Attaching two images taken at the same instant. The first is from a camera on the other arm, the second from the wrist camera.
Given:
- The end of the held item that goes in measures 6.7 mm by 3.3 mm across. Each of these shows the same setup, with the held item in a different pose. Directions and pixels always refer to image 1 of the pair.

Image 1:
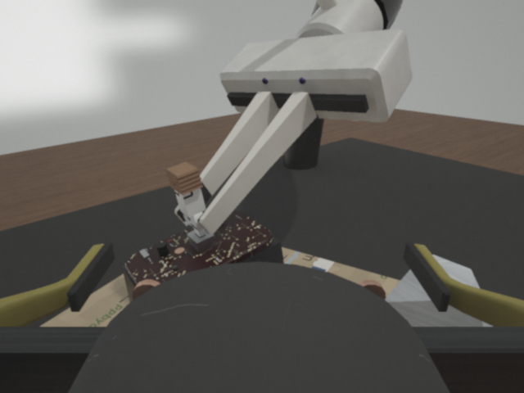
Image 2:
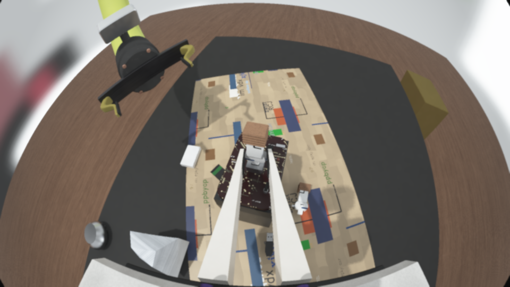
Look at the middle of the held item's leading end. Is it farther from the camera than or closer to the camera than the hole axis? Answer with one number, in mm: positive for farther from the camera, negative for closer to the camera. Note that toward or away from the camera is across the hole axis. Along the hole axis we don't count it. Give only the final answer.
0.1
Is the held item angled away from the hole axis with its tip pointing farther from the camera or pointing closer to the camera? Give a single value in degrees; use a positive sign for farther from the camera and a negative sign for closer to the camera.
0
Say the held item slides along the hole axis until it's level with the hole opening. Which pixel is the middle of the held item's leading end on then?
[199, 234]

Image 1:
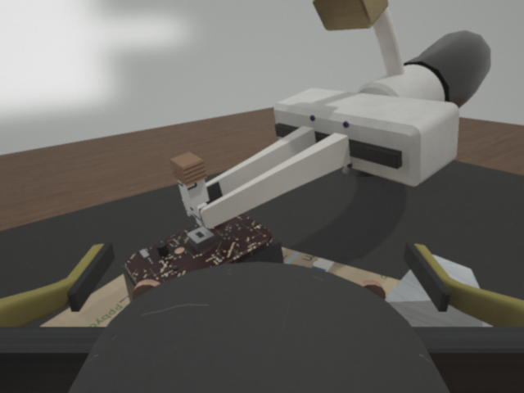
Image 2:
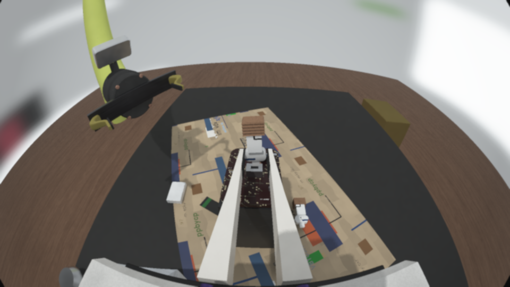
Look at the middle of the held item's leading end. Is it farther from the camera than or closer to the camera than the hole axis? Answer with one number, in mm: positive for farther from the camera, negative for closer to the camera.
2.7
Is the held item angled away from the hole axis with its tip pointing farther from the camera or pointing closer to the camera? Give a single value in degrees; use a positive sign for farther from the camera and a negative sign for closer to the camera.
4
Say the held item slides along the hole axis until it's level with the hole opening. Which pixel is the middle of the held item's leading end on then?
[203, 231]

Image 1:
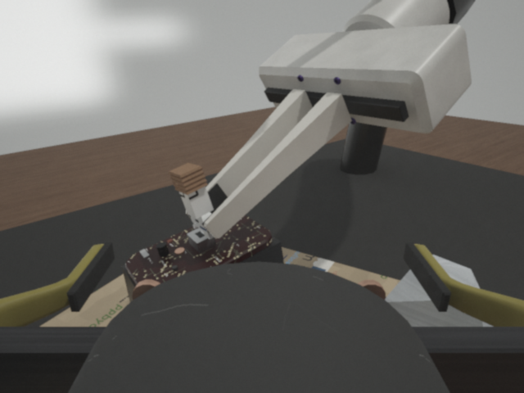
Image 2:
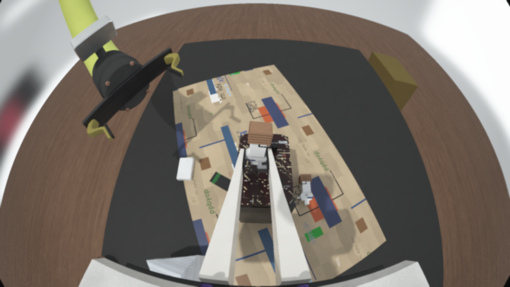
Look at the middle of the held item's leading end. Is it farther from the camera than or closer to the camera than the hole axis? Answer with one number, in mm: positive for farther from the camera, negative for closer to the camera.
-9.5
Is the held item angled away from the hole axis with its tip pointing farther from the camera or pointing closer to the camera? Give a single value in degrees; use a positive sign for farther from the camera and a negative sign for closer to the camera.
-5
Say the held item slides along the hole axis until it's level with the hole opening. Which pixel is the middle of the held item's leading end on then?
[210, 239]

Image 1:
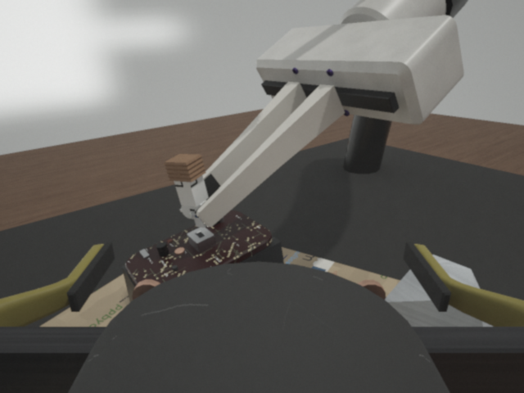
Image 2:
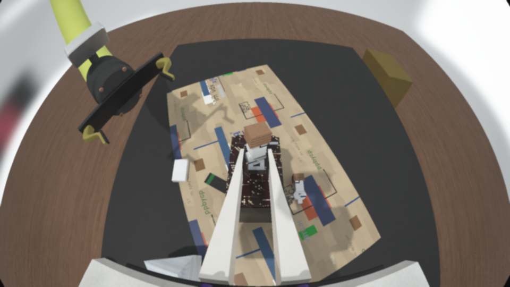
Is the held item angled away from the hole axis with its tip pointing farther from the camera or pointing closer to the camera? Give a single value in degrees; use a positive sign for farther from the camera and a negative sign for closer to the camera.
-3
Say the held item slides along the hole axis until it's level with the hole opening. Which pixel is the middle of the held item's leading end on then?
[204, 233]
